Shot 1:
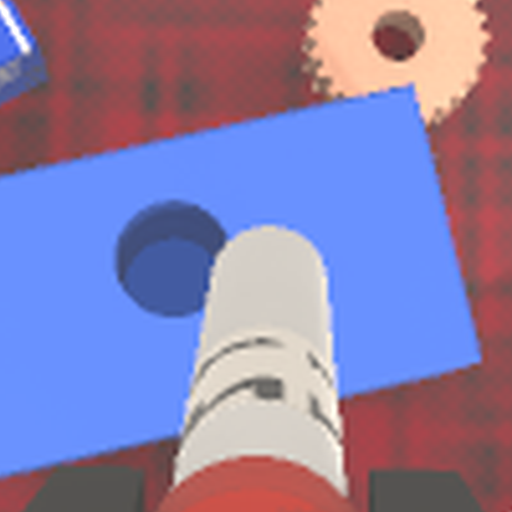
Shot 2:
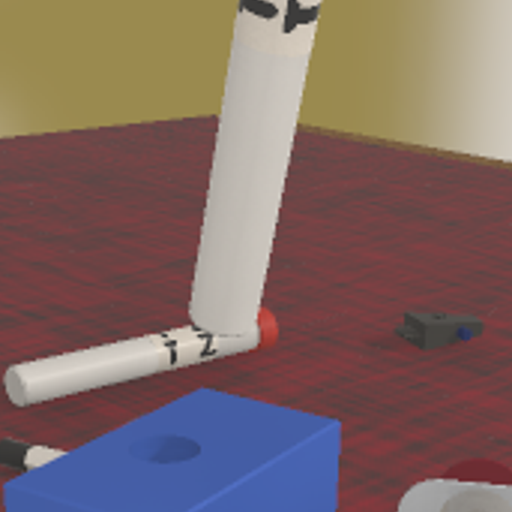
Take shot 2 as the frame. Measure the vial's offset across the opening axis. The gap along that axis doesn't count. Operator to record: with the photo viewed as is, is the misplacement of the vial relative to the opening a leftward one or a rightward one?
Rightward
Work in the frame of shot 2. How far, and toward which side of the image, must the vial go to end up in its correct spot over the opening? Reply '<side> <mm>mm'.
left 12.0mm
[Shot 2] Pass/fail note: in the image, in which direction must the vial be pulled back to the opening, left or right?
Left
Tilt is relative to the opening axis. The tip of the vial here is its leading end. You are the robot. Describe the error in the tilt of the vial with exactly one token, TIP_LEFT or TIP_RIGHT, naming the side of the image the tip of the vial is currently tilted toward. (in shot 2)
TIP_LEFT
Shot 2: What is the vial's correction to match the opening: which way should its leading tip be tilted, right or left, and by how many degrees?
Right, 8.4 degrees
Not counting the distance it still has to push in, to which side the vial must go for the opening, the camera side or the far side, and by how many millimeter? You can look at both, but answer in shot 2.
To the camera side, 3.9 mm.
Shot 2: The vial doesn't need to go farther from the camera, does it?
No, it doesn't.
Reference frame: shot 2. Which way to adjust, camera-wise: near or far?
Near.
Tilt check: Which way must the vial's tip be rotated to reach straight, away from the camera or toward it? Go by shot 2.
The tip must be rotated 13.9° toward the camera.
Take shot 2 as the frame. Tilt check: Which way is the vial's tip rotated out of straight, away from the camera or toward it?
The tip is rotated 13.9° away from the camera.
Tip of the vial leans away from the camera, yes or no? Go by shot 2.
Yes
